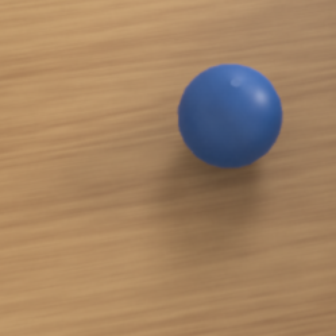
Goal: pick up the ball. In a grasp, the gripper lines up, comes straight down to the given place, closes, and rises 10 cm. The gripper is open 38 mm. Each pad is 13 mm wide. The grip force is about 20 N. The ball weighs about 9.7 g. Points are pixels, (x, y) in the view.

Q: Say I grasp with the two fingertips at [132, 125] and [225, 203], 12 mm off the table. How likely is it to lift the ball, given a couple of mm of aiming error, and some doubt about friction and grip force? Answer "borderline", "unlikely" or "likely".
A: unlikely
